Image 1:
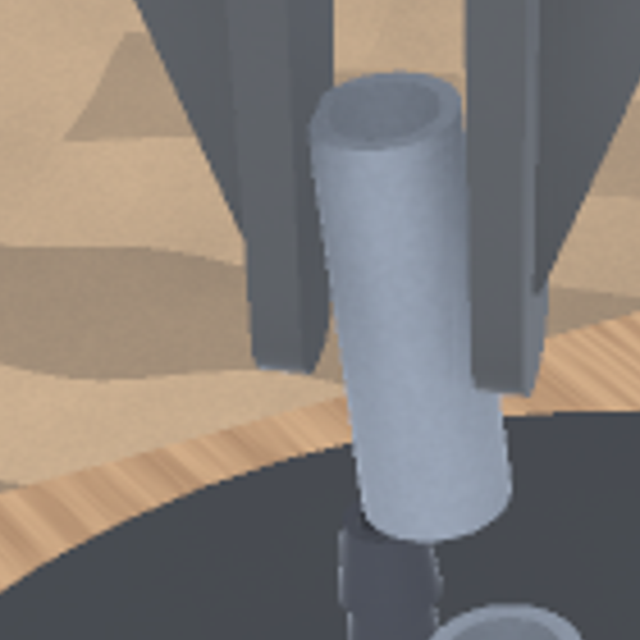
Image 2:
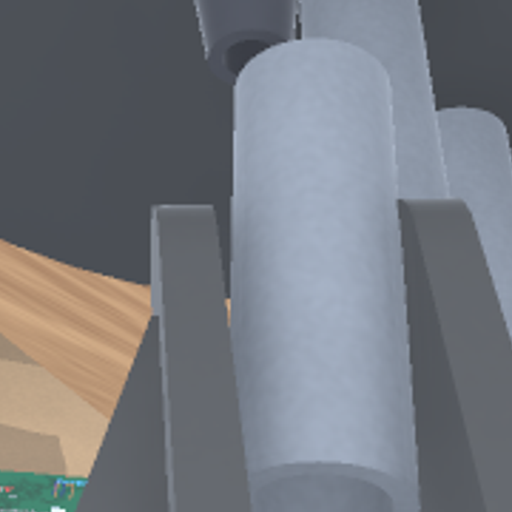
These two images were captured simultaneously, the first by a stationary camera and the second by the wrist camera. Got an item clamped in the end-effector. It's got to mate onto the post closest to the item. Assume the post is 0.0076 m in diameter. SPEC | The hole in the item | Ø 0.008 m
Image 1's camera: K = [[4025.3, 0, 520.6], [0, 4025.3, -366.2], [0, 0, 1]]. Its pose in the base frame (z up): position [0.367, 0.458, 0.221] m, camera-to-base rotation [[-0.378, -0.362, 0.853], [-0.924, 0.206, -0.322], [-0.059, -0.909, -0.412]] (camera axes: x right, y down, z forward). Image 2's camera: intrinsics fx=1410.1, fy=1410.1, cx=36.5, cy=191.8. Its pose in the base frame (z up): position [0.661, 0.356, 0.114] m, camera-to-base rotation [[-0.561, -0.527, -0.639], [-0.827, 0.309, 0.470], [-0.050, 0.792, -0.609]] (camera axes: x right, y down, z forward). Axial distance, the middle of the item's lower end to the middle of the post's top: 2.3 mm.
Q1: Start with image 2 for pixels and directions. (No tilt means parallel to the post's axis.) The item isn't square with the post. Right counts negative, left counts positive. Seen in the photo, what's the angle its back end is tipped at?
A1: 3°
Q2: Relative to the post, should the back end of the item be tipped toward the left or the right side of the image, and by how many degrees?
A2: Toward the right side, 3 degrees
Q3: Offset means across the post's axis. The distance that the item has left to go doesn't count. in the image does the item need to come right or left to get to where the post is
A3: left
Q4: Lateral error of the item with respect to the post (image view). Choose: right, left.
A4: Right
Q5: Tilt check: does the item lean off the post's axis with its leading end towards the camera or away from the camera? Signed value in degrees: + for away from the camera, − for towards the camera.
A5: 1
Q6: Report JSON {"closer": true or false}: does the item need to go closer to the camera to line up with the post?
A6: {"closer": true}
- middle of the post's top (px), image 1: (383, 517)
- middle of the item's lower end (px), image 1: (437, 499)
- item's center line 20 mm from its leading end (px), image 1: (404, 258)
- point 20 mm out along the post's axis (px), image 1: (362, 282)
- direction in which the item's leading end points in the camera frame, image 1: [0.11, 0.92, 0.39]
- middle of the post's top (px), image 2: (249, 58)
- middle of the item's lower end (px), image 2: (311, 89)
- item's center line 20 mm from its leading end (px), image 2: (317, 330)
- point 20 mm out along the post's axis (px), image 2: (263, 295)
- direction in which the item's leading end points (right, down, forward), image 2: [0.10, -0.78, 0.62]
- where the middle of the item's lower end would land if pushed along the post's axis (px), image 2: (309, 64)
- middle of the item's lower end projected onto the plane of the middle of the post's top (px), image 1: (439, 526)
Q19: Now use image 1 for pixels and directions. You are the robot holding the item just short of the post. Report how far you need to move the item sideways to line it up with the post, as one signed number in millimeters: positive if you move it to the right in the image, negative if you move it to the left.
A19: -4.0 mm
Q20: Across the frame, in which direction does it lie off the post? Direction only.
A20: right
